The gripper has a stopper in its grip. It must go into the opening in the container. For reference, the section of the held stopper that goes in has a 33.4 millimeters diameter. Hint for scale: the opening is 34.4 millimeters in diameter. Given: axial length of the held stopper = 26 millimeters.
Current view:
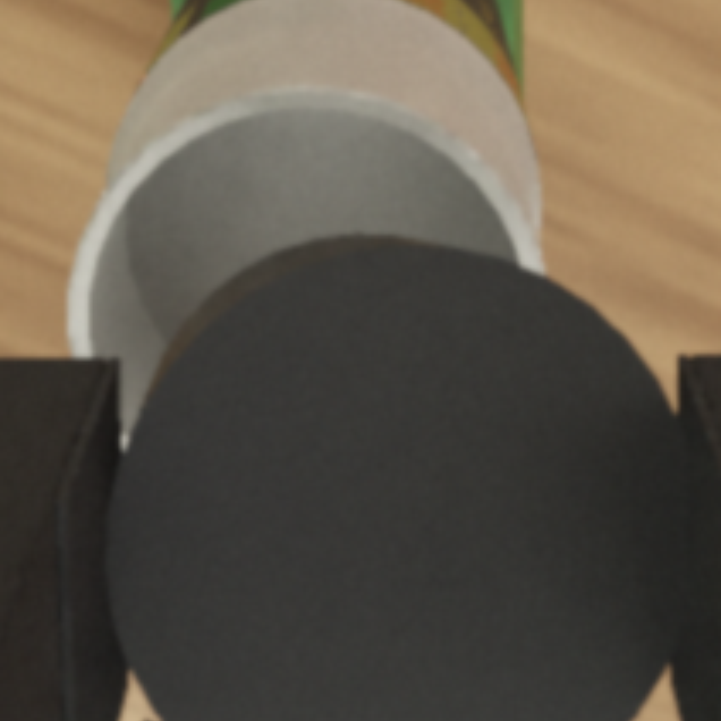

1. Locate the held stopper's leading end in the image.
(361, 455)
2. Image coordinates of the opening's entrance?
(309, 322)
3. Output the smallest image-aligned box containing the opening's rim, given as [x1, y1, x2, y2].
[88, 109, 527, 528]
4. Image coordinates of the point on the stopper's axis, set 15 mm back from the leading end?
(387, 502)
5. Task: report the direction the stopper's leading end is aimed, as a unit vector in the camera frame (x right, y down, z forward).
[-0.17, -0.05, 0.99]
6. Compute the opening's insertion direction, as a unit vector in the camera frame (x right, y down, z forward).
[-0.04, -0.21, 0.98]
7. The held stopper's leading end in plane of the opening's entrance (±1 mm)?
No
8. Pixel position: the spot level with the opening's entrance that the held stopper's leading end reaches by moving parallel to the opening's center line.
(365, 365)
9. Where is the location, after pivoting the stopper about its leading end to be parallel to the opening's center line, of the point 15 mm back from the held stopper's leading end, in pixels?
(357, 539)
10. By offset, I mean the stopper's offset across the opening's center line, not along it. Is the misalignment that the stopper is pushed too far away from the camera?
Yes
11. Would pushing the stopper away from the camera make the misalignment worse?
Yes
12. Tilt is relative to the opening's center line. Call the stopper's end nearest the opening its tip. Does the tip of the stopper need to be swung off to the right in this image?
Yes.
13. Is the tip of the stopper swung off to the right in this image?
No.
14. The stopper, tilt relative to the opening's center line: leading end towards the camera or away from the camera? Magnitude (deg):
10 degrees away
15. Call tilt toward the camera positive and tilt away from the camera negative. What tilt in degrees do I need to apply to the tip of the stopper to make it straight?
+10°
